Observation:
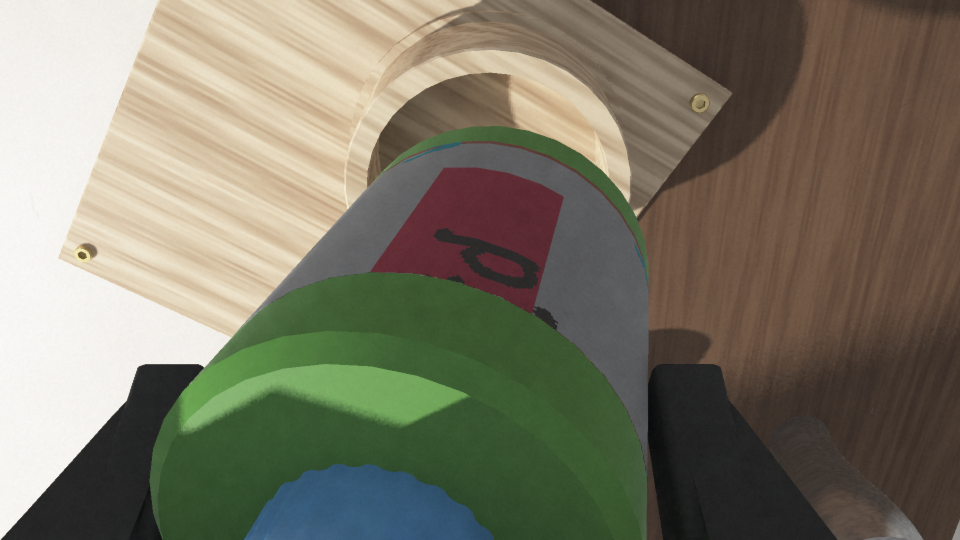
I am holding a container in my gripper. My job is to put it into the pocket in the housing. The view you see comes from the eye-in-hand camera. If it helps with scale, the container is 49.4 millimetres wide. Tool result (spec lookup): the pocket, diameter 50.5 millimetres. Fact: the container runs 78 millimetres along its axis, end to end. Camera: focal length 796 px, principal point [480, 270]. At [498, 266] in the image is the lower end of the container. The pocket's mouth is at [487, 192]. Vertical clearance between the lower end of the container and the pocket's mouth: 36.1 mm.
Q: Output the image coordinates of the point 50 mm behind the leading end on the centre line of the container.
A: [422, 459]
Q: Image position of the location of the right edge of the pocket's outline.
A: [609, 188]
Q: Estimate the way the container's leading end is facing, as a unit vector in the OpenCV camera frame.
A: [0.19, -0.44, 0.88]
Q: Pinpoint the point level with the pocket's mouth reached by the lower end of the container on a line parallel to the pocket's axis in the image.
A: [494, 182]
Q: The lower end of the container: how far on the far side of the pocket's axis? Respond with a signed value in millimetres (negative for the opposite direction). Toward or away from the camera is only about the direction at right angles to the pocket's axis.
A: -2.4
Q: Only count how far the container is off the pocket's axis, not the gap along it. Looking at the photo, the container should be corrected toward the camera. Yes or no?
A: No
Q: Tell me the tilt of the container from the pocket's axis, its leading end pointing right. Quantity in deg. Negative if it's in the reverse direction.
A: 11
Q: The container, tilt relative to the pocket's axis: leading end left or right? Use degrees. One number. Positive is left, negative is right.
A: -11
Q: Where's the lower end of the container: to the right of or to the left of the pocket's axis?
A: right
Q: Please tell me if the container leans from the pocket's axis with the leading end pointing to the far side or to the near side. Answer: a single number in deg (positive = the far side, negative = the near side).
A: 3
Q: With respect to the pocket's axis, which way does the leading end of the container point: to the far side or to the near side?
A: far side
